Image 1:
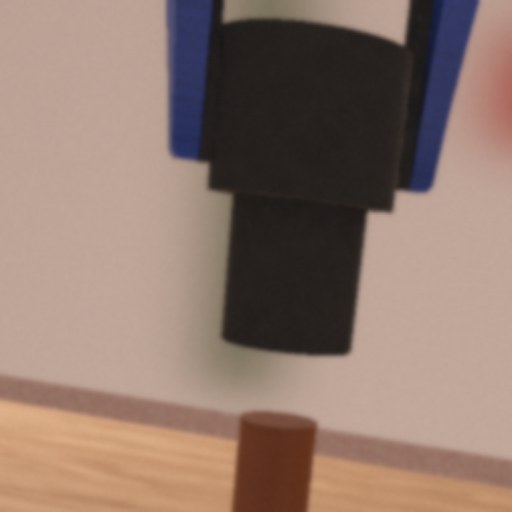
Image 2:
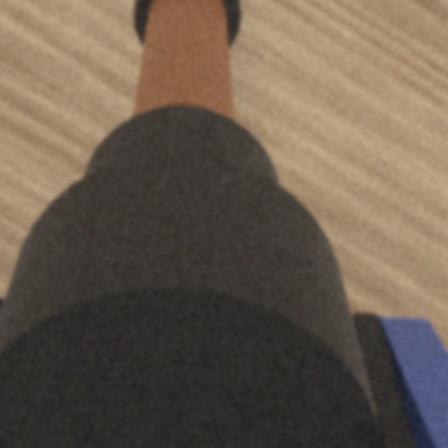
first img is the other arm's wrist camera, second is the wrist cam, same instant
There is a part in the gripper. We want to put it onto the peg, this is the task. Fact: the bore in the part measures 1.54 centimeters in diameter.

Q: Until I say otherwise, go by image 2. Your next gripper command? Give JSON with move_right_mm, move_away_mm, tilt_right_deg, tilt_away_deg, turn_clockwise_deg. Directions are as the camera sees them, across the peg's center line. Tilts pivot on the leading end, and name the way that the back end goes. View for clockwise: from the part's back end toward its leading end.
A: {"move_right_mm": 0.0, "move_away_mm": 0.0, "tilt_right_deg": 0, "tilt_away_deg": 0, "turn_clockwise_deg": 0}
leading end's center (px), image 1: (286, 345)
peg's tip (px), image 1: (278, 419)
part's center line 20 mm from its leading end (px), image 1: (297, 230)
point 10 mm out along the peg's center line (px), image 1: (284, 365)
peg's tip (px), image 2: (182, 154)
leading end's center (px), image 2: (180, 198)
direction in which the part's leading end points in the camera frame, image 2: [0.05, -0.38, 0.92]
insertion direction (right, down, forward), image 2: [0.05, -0.38, 0.92]
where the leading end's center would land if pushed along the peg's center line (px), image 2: (182, 154)
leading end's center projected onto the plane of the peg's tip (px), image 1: (278, 419)
